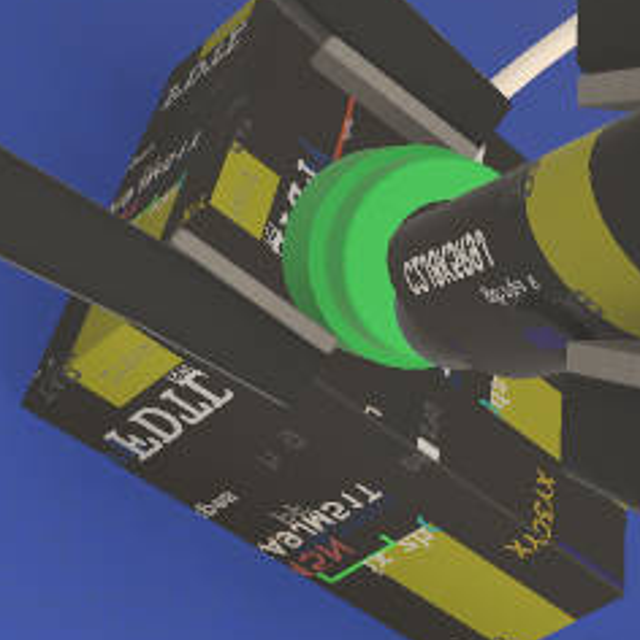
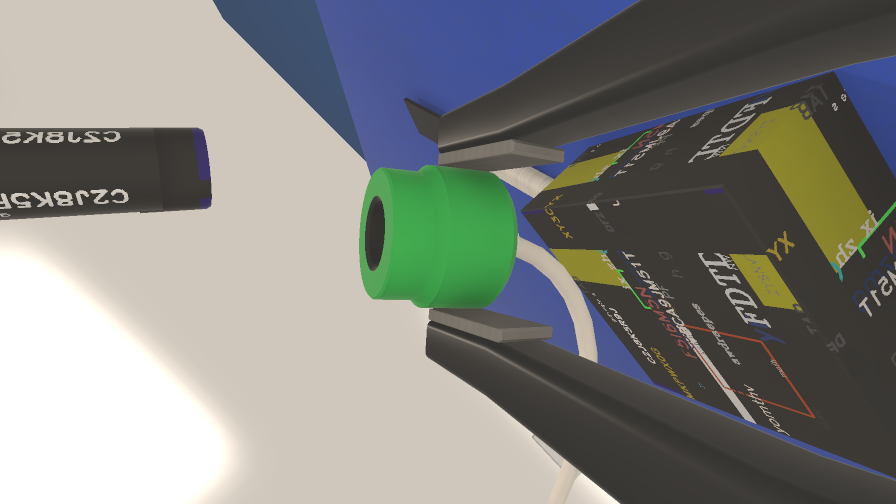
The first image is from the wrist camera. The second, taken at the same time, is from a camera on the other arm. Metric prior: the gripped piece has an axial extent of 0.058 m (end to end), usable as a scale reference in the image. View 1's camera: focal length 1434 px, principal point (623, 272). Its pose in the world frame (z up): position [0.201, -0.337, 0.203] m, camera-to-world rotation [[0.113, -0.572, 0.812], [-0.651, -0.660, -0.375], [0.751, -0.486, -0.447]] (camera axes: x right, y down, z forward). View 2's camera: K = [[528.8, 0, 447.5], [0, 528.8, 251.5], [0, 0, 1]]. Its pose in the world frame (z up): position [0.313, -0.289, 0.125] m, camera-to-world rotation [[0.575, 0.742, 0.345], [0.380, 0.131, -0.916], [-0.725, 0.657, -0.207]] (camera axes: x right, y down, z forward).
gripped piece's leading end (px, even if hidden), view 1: (454, 306)
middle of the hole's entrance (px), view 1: (446, 260)
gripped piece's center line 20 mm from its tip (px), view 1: (538, 278)
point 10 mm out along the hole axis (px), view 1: (478, 264)
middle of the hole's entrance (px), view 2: (374, 233)
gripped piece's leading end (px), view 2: (206, 168)
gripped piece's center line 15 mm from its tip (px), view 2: (91, 172)
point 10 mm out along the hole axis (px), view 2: (320, 230)
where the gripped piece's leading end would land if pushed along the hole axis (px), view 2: (385, 186)
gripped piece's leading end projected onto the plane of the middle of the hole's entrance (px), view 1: (364, 288)

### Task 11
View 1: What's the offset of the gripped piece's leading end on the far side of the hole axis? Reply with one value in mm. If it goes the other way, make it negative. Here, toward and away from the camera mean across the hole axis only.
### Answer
-9.2

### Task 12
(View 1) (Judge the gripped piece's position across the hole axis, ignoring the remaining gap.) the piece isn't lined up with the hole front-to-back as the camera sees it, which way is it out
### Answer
forward, toward the camera

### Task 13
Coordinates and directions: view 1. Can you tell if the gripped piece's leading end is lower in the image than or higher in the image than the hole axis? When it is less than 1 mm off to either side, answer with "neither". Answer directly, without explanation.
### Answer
lower

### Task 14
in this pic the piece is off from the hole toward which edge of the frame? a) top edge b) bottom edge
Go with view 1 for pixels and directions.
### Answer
b

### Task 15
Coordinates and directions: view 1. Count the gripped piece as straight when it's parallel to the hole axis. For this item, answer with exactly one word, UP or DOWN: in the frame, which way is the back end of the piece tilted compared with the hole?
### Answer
UP

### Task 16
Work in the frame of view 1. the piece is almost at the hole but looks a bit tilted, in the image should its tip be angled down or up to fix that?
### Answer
its tip should be angled up.

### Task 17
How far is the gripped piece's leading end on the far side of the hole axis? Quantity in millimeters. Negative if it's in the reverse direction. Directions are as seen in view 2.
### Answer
-5.6
